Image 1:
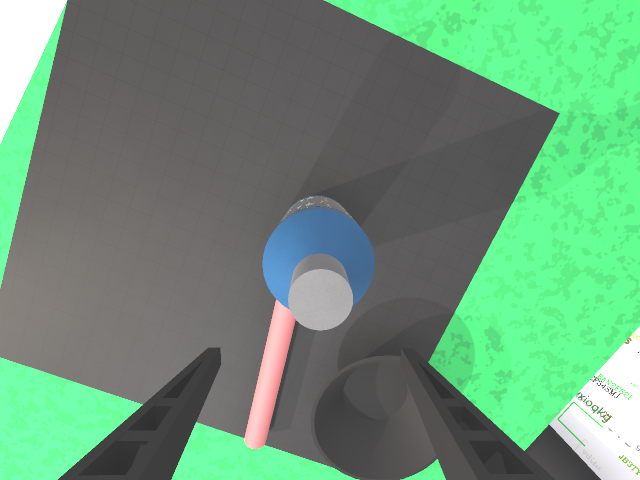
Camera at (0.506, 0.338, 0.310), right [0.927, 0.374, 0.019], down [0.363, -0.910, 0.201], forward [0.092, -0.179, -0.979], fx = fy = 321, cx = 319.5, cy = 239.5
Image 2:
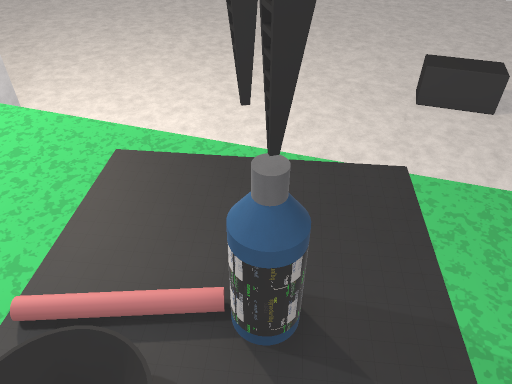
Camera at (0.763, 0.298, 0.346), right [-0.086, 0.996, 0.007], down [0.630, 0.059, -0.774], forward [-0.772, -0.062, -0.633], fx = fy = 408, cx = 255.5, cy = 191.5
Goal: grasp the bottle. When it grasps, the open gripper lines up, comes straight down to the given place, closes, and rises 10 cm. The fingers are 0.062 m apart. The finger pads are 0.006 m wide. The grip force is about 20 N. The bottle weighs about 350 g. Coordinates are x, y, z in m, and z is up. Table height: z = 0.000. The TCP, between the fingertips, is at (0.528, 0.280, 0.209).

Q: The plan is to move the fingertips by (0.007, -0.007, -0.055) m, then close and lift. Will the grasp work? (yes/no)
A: no

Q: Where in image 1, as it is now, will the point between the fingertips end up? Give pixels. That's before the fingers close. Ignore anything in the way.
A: (320, 313)
